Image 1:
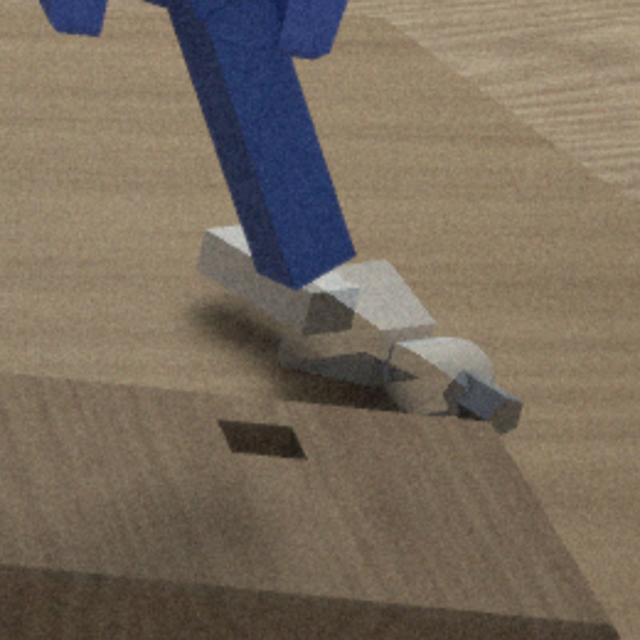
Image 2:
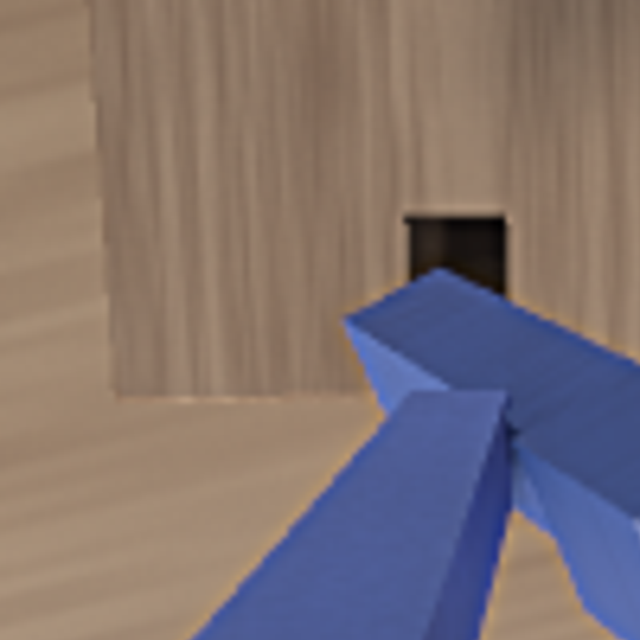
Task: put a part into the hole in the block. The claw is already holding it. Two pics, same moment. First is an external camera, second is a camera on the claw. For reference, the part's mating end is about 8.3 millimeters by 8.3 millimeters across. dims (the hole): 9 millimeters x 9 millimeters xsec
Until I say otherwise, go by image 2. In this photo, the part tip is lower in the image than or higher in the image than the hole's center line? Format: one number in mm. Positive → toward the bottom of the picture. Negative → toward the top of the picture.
1.3
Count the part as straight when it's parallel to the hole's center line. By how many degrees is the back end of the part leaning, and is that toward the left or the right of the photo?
29°, toward the right.
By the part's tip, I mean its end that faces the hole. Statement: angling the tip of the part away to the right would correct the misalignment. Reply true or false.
true
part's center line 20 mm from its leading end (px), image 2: (519, 405)
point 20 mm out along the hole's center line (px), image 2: (423, 318)
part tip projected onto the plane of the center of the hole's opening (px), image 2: (450, 278)
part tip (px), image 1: (306, 264)
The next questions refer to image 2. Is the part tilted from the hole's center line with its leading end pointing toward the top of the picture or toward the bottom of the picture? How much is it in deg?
0°
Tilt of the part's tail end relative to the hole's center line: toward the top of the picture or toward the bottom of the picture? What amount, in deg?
0°
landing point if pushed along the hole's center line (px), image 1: (265, 435)
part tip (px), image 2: (412, 340)
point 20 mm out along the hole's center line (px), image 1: (299, 282)
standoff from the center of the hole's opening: 21.7 mm
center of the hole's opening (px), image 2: (457, 264)
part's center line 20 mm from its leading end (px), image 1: (255, 112)
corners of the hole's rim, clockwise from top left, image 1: (216, 419), (292, 426), (308, 460), (231, 452)
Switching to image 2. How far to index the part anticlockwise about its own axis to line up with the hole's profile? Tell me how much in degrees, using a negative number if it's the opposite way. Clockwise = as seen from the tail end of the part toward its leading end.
-21
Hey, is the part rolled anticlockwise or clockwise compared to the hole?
anticlockwise
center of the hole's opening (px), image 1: (262, 439)
